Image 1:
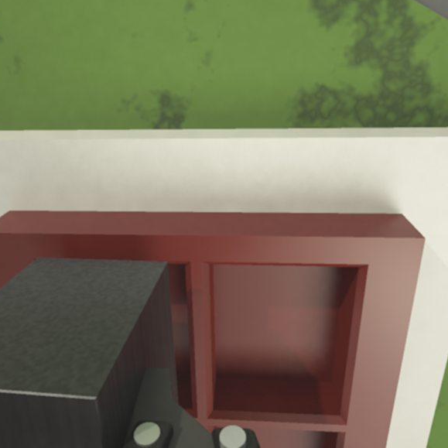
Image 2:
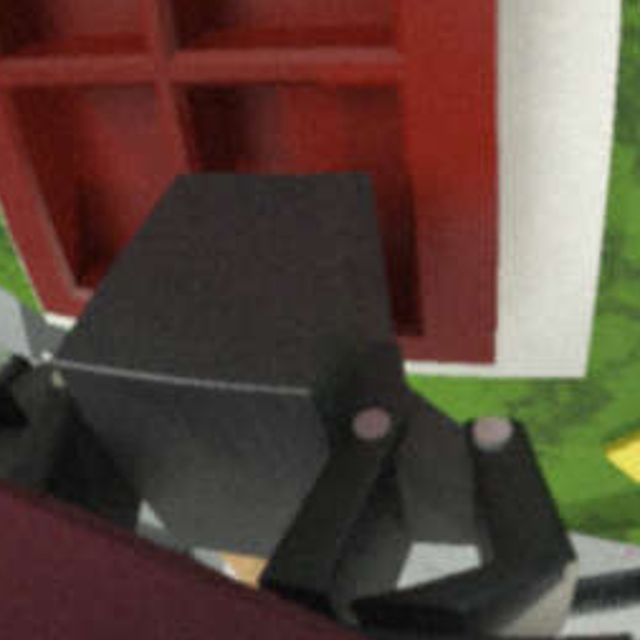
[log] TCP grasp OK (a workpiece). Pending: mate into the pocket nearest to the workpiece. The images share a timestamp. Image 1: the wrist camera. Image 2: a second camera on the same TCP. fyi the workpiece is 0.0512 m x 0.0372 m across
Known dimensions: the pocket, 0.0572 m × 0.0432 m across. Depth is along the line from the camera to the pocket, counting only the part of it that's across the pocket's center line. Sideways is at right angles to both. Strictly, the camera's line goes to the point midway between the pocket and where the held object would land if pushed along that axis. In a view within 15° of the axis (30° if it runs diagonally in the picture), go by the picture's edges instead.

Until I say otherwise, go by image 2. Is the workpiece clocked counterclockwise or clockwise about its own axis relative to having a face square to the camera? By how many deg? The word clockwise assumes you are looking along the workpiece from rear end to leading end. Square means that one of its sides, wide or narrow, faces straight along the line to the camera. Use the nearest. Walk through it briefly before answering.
Across its leading end, its midline runs from (211, 278) to (386, 283)
Square to the camera, that would run from (209, 248) to (381, 312)
So it's rolled about 25° counterclockwise
=> 25° counterclockwise

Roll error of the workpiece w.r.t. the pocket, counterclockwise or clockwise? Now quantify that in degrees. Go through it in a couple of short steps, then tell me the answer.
Across its leading end, its midline runs from (211, 278) to (386, 283)
Matched to the pocket, that would run from (211, 277) to (386, 284)
So it's rolled about 1° counterclockwise
=> 1° counterclockwise

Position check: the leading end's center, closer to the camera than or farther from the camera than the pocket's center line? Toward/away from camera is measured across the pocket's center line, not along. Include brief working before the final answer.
Image 2: leading end at (295, 281), pocket at (301, 221)
Image 1: leading end at (112, 337), pocket at (121, 344)
Let g be the gap along the axis, d the offset away from image 2's camera, and s the offset to the right in image 2
s ≈ 4.2 mm
In image 2 it looks 11.5 mm out along the axis: 0.62 g + 0.78 d - 0.02 s = 11.5
In image 1 it looks -0.7 mm out along the axis: 0.67 g - 0.74 d - 0.08 s = -0.7
Solving: g = 8.4 mm, d = 8.1 mm
=> Farther

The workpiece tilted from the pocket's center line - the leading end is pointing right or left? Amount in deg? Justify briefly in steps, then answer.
Leading end at (295, 281)
30 mm back along its center line: (256, 396)
If it were straight, that would be at (245, 391)
The difference has a component of 11.9 px right
At about 6.05 px/mm, that's 11.9 / 6.05 = 2.0 mm
Its rear end leans asin(2.0 / 30) = 4° that way, so its leading end points left
=> 4° left

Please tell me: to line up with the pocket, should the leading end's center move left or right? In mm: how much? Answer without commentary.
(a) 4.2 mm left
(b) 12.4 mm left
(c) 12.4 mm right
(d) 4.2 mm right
a

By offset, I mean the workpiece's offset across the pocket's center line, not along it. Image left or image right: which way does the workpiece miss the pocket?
Image right

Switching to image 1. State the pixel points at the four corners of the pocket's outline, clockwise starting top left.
(41, 264), (184, 267), (191, 413), (69, 408)

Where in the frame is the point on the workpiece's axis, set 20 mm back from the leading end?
(83, 386)

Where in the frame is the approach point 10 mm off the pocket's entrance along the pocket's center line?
(112, 366)

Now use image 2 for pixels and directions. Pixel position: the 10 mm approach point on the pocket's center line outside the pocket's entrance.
(286, 249)

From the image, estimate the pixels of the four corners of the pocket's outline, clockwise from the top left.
(179, 90), (395, 89), (415, 331), (236, 316)

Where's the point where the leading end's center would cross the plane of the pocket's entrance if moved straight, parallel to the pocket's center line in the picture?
(306, 257)

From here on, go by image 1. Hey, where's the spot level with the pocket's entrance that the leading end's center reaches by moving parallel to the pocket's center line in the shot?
(120, 320)
